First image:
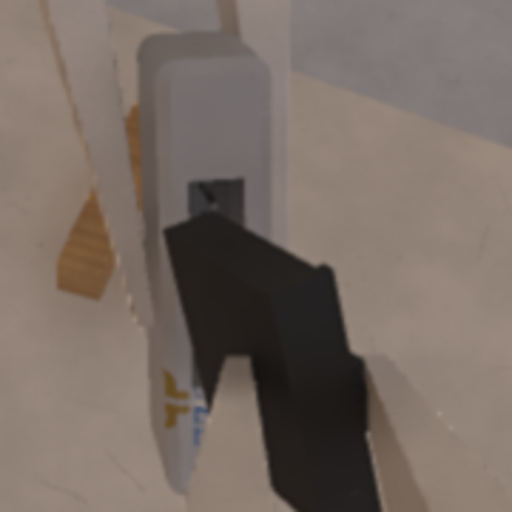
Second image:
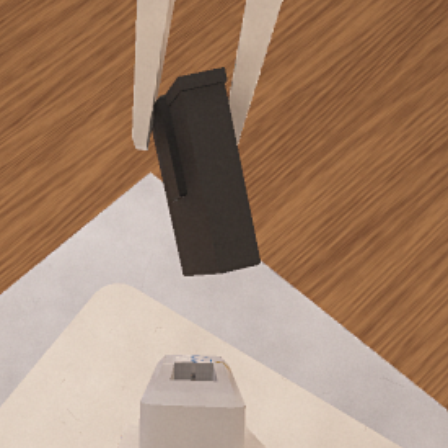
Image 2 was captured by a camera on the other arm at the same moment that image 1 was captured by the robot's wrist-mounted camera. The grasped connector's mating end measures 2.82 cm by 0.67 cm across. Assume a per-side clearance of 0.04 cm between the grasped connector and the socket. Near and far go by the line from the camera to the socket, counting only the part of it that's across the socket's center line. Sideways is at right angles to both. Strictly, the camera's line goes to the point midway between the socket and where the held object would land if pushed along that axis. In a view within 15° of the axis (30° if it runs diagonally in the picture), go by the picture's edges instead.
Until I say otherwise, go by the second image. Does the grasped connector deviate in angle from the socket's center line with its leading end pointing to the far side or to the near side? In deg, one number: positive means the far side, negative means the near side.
3
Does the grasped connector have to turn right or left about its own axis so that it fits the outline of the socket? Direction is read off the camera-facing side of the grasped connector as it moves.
Left
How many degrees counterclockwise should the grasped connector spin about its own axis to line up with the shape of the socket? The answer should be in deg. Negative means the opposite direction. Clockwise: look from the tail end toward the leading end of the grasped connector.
-12
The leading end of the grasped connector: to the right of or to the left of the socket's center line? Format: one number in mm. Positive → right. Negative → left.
3.6
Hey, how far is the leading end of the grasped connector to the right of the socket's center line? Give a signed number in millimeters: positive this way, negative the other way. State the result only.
3.6
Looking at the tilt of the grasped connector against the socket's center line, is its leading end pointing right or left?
Right
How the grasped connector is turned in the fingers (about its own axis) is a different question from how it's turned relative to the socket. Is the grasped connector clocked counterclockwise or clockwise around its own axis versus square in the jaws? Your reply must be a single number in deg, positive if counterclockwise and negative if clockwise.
13
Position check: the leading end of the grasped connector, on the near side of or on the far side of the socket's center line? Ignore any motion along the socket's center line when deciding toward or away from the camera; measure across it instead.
Near side
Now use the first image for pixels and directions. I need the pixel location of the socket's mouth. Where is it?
(218, 285)
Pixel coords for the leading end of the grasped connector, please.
(213, 327)
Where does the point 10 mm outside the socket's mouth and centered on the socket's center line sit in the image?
(231, 312)
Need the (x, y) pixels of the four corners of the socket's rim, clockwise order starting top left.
(187, 181), (245, 177), (246, 384), (192, 388)
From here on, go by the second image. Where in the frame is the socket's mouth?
(193, 370)
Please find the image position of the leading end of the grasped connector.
(218, 271)
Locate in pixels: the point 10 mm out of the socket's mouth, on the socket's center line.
(195, 312)
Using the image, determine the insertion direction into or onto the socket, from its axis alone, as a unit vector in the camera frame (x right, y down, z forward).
[-0.02, 0.99, 0.13]
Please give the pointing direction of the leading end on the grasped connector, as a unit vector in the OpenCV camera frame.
[0.22, 0.96, 0.14]
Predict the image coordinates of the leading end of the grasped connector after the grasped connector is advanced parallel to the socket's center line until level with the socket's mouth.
(214, 372)
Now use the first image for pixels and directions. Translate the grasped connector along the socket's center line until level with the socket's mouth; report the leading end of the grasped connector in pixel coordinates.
(191, 279)
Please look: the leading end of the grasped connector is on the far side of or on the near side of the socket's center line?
Near side
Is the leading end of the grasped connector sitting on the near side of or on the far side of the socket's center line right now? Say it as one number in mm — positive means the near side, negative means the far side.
2.5
